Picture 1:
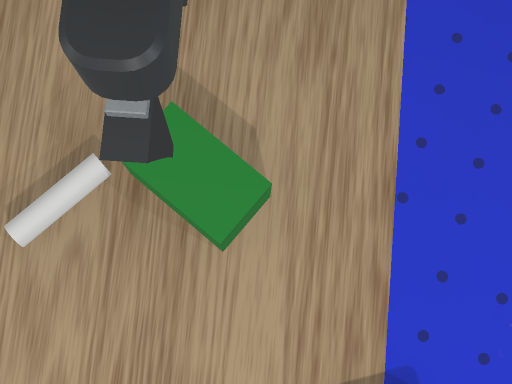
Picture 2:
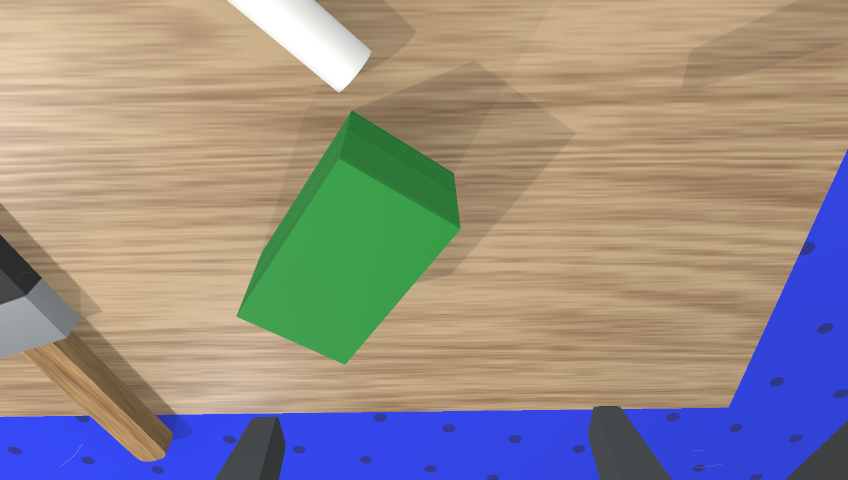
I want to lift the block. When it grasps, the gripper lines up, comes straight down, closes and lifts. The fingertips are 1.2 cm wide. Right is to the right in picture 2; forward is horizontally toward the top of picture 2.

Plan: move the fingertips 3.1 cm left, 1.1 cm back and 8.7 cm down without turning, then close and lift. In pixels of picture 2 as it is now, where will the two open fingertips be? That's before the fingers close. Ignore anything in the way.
(250, 255) and (445, 248)

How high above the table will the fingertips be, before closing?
2.7 cm

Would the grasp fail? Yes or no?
No

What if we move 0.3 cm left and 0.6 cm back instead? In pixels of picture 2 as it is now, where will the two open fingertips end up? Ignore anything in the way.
(273, 443) and (574, 434)
